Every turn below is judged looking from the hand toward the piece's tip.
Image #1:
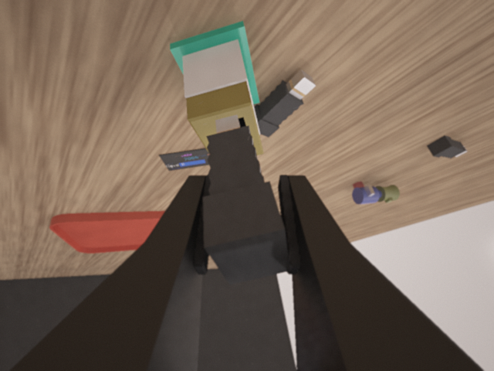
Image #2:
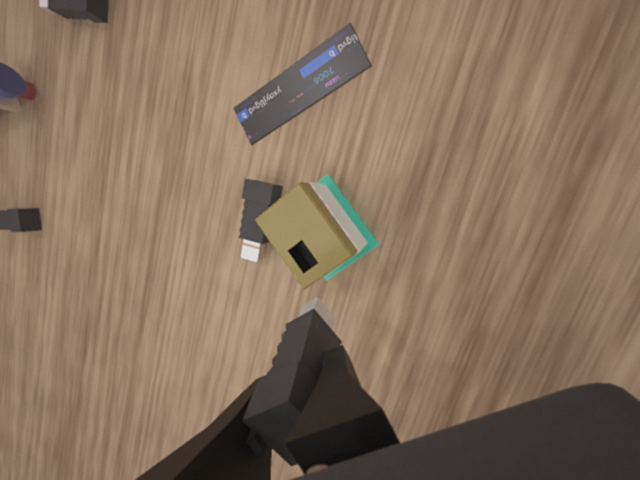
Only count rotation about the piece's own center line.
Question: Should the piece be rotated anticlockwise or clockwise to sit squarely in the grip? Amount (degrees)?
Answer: clockwise, 11 degrees
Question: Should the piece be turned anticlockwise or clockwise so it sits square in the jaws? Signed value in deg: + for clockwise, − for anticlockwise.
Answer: 11
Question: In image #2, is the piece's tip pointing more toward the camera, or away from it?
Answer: away
